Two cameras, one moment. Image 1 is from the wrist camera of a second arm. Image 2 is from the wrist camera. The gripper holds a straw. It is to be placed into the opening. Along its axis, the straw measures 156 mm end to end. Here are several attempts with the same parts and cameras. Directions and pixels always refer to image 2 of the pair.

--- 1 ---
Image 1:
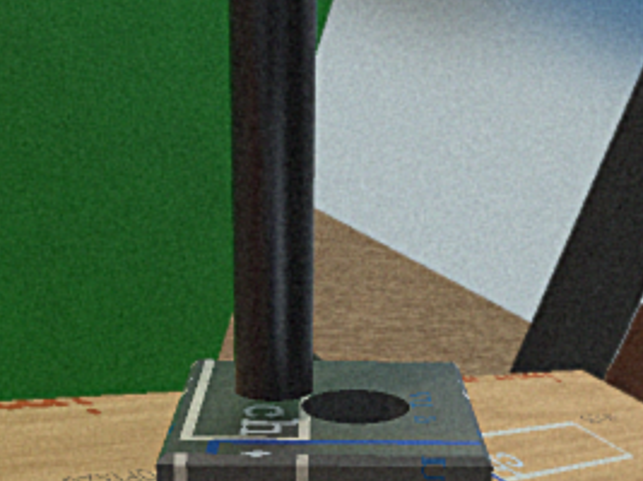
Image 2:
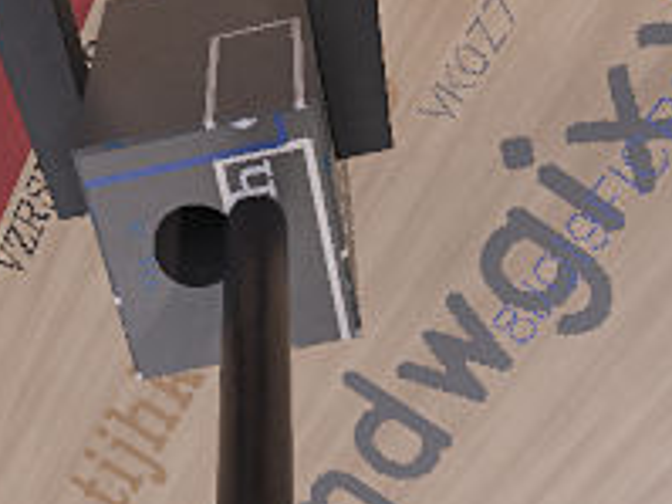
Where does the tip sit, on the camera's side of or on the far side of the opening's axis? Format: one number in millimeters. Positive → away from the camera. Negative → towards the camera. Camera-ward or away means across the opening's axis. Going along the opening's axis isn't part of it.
-4
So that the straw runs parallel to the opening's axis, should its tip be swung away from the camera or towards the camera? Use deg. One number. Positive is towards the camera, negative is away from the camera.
-2

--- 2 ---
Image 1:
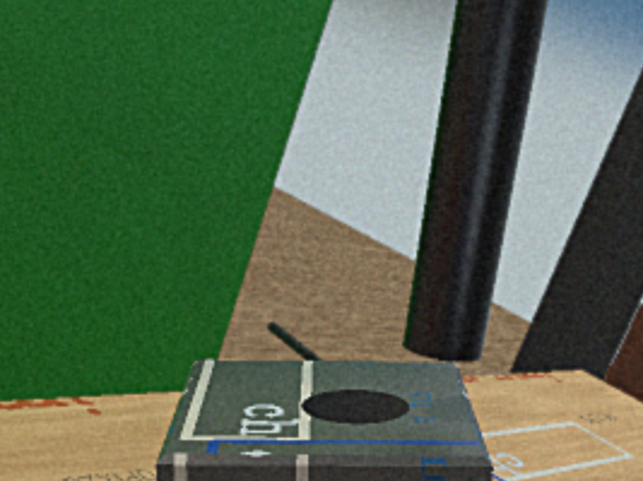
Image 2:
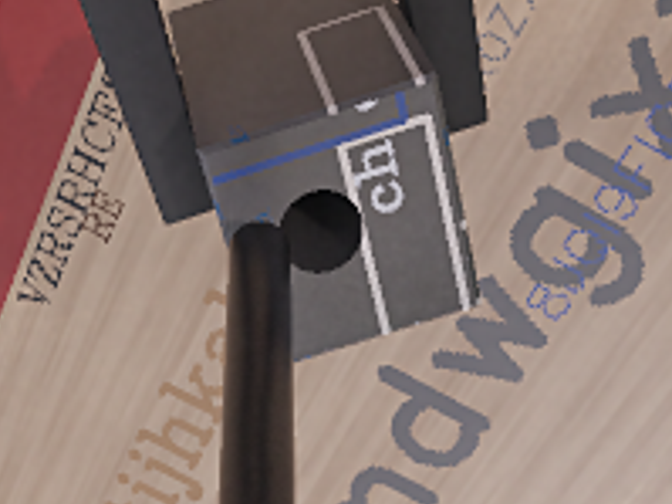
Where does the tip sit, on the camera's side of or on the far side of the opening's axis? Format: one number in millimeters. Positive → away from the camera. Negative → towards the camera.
-4
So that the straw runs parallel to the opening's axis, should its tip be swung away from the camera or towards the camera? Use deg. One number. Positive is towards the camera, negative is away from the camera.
0

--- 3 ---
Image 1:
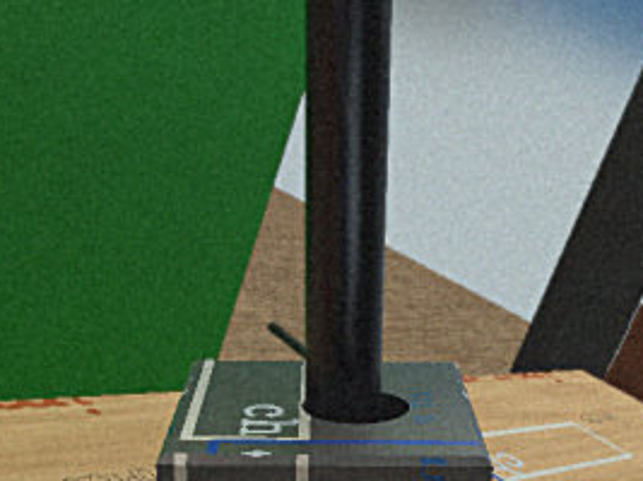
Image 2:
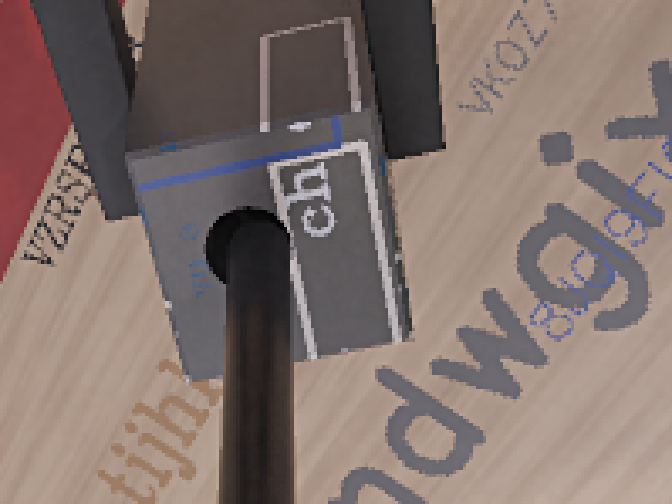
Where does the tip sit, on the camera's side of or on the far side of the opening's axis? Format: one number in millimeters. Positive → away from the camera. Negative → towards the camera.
0
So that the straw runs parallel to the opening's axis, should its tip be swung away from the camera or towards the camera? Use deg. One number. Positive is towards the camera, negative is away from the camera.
0

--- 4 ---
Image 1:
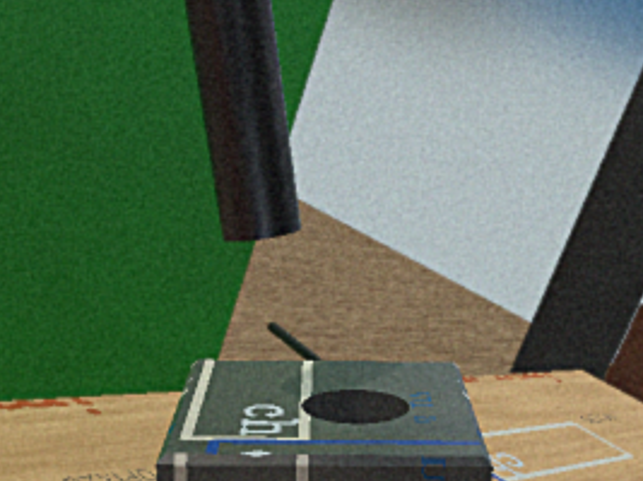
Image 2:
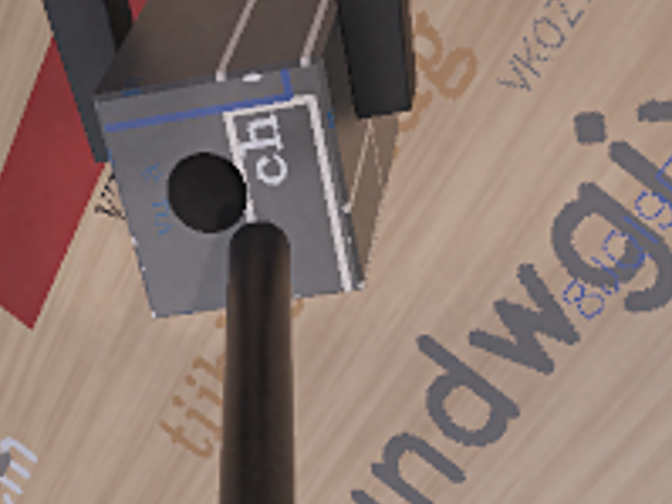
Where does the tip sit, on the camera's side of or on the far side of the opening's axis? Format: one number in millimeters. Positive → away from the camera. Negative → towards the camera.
-4
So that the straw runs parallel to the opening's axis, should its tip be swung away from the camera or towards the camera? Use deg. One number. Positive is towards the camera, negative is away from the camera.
+3

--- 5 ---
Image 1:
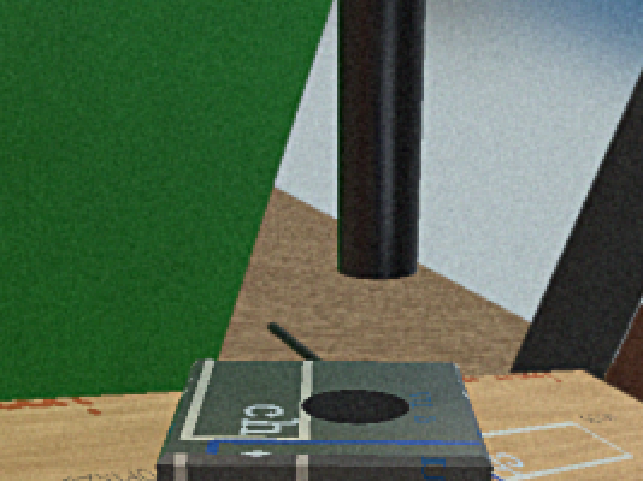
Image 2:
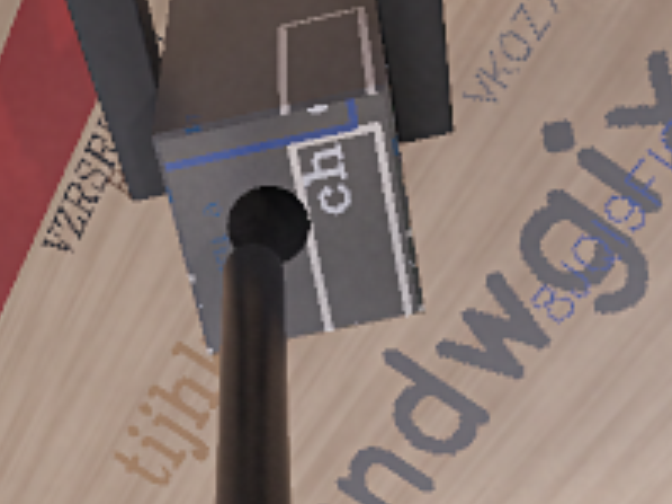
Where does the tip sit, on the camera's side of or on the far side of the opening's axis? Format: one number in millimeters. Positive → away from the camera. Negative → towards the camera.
0
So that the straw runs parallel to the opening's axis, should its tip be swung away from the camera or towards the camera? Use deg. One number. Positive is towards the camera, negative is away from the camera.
+2

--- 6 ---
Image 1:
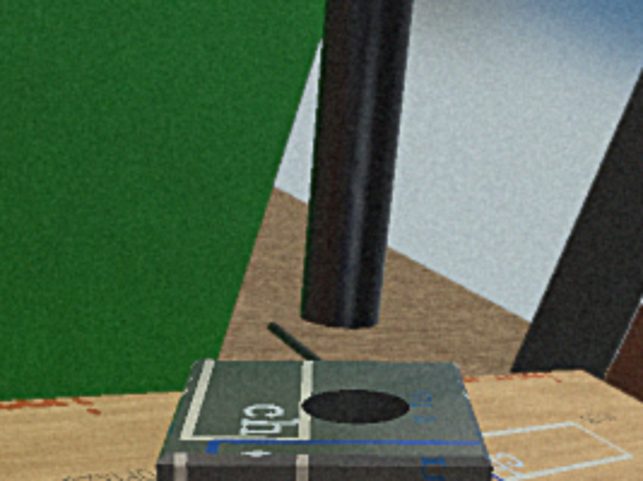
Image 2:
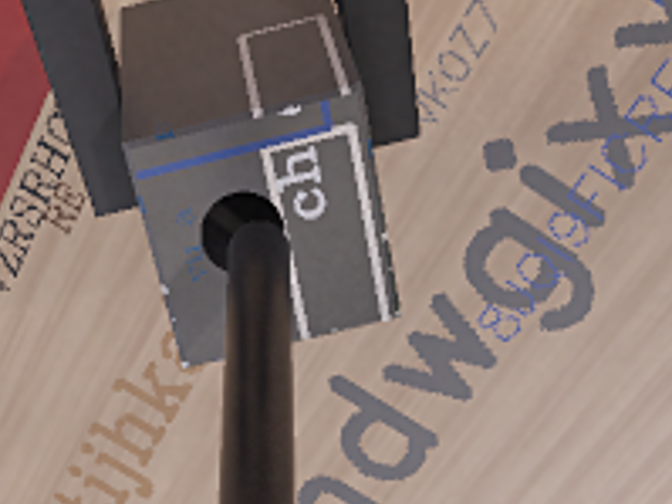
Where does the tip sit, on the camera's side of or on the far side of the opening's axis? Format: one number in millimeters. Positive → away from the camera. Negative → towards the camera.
-1
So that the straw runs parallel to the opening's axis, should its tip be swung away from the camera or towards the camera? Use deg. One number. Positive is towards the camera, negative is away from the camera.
-2
